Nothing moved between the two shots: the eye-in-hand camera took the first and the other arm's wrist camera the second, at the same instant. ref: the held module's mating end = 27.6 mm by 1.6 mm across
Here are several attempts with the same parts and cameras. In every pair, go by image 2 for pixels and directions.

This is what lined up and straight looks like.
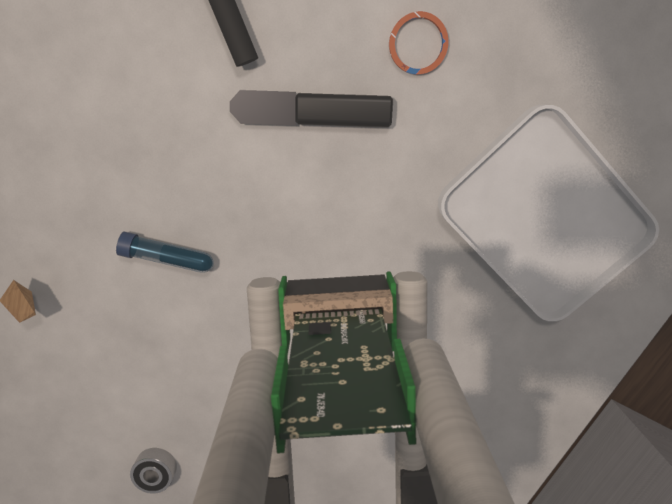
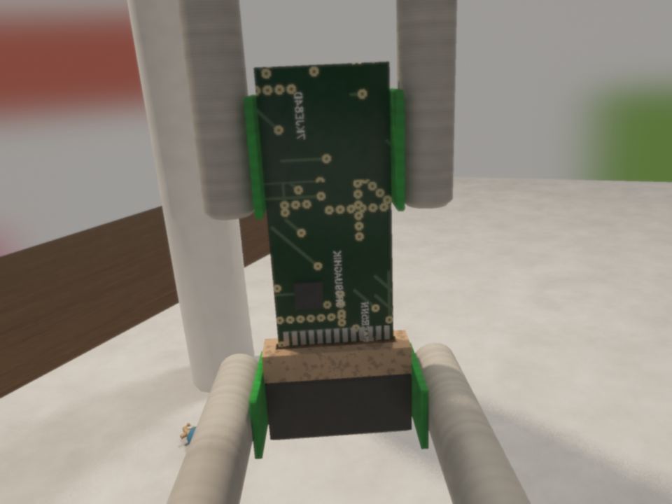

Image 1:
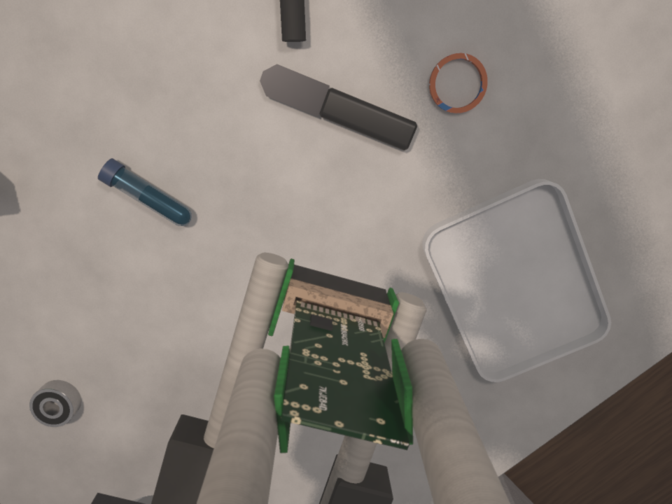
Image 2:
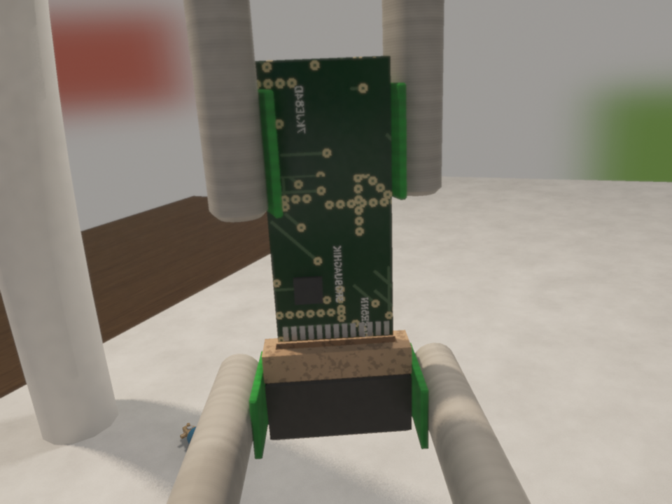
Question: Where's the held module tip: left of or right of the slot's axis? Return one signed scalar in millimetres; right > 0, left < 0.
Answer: 0
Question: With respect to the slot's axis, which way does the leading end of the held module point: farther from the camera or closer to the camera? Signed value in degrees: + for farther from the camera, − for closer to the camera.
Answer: 0
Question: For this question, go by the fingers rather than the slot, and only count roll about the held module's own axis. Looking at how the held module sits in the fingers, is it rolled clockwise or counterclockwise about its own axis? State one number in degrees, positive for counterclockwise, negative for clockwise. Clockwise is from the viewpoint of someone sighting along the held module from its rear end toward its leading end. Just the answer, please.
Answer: -20
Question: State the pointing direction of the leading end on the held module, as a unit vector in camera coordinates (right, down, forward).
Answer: [0.04, 0.95, 0.31]

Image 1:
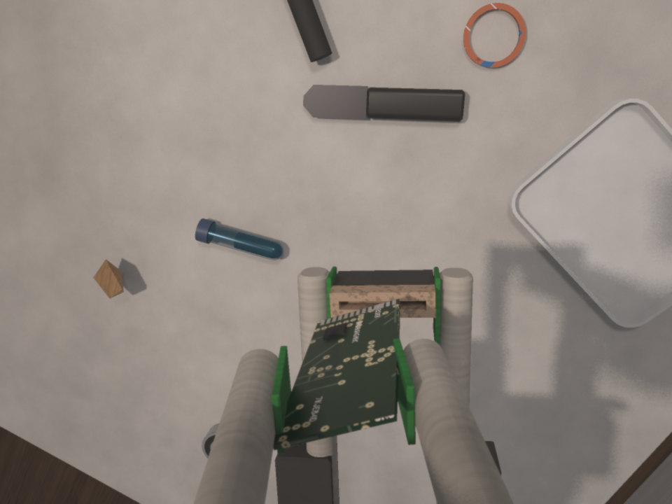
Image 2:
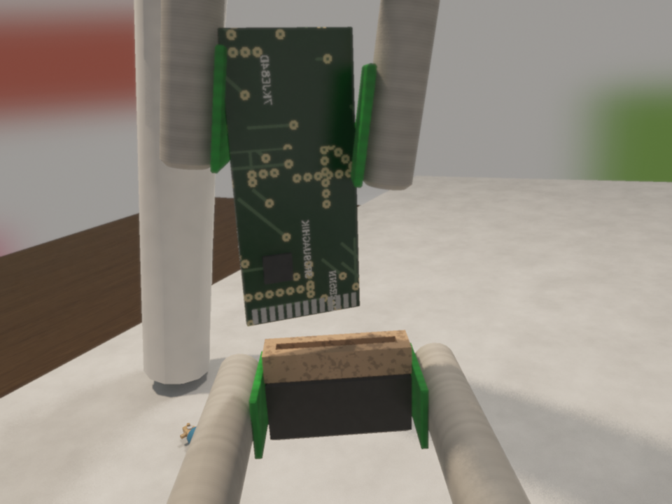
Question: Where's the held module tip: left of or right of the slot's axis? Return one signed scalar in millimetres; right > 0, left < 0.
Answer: -7
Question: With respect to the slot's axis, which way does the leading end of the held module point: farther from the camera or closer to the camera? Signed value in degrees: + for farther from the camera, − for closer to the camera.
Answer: 0
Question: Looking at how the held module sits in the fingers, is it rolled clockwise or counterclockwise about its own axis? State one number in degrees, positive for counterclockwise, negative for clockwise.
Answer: 17
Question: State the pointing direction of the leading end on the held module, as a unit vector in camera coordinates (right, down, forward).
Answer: [0.04, 0.95, 0.31]

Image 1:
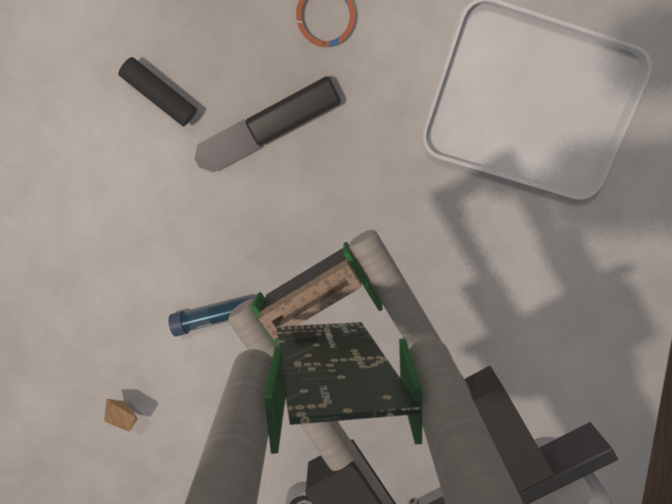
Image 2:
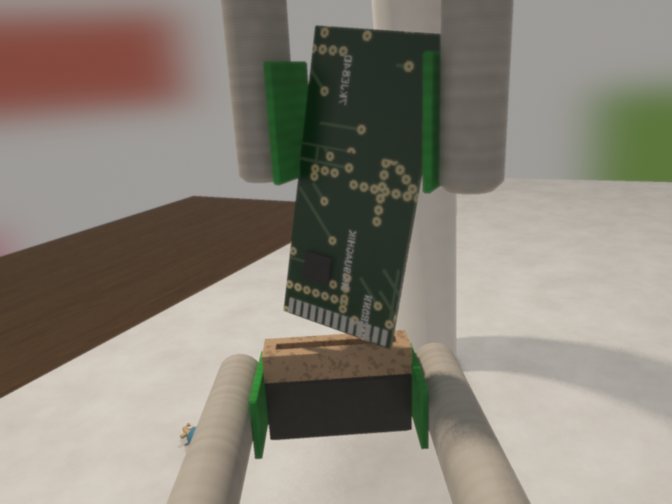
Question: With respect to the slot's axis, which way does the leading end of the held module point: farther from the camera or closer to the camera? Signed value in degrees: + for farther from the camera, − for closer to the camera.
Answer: -2
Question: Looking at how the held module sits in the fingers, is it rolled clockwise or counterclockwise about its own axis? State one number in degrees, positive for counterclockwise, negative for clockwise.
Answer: -3
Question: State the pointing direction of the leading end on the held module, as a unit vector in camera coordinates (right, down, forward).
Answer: [-0.13, 0.95, 0.27]

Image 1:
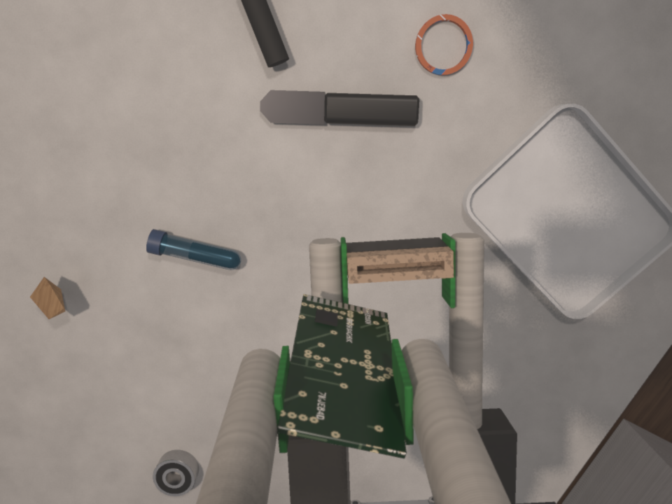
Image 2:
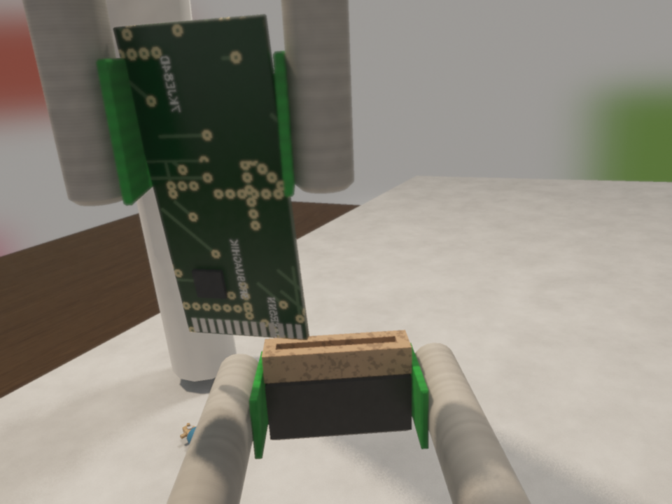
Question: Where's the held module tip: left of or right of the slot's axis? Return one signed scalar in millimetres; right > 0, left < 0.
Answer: -20
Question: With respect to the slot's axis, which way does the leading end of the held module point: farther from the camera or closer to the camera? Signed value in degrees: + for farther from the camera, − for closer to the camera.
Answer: 8
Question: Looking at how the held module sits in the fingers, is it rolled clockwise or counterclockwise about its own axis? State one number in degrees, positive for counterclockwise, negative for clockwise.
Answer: -17
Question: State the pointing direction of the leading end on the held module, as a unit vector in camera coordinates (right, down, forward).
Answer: [0.08, 0.90, 0.44]
